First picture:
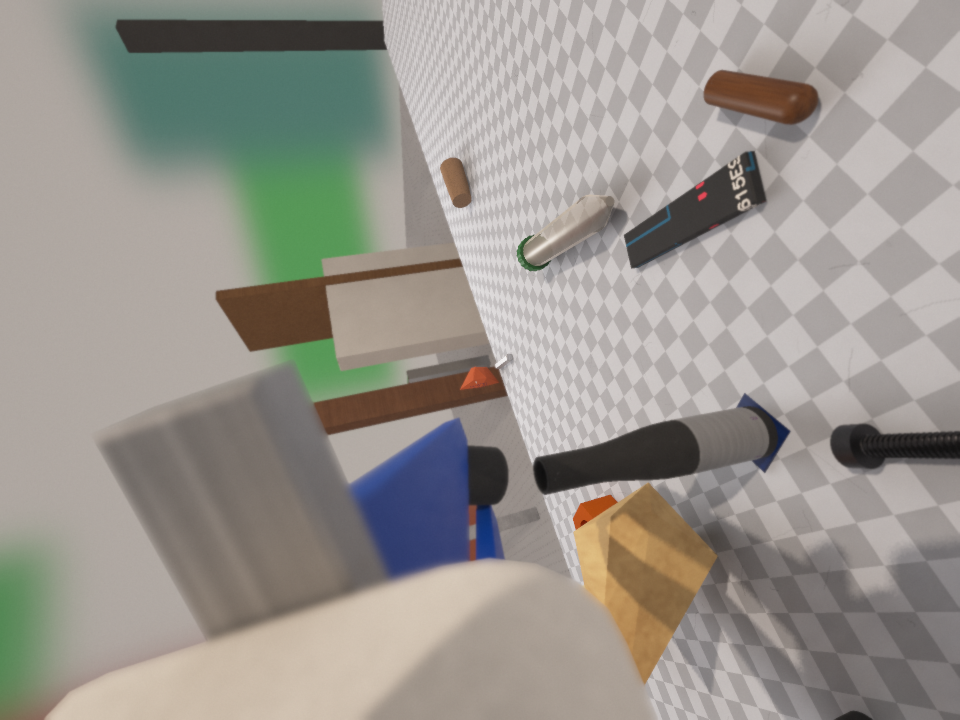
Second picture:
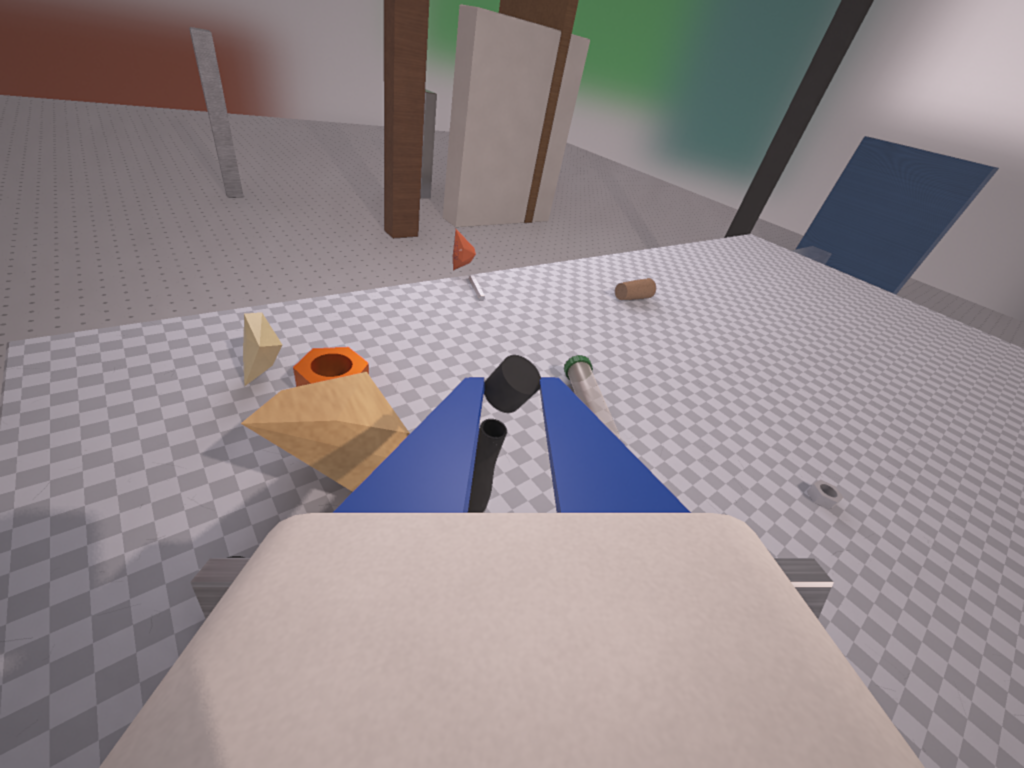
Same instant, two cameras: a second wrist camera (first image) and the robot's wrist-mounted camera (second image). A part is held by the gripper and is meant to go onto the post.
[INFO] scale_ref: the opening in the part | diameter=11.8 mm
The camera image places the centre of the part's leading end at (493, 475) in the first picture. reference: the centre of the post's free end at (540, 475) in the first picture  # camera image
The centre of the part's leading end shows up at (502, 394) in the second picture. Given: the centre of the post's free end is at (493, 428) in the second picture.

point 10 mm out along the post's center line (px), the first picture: (508, 482)
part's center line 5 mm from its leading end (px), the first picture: (479, 475)
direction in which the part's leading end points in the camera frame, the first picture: [0.86, 0.15, 0.49]
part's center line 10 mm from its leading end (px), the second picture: (515, 380)
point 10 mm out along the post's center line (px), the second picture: (500, 410)
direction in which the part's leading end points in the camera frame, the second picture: [-0.51, 0.51, 0.69]
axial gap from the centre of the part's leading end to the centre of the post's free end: 12.1 mm
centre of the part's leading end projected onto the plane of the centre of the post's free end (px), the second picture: (494, 415)
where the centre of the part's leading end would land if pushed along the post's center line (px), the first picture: (530, 467)
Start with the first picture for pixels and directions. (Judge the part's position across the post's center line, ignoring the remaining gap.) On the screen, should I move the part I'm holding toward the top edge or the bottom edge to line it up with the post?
bottom
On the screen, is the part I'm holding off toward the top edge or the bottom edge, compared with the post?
top
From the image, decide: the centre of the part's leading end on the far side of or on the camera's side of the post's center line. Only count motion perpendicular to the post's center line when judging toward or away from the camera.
far side
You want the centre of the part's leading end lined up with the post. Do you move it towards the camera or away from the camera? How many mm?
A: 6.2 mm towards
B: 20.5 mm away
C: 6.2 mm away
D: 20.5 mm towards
A
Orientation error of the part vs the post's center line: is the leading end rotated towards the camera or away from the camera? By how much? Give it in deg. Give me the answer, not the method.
away, 16 degrees
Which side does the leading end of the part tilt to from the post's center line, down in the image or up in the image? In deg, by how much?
down, 10 degrees
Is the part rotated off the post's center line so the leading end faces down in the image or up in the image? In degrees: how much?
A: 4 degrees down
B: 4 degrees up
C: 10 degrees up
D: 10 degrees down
D
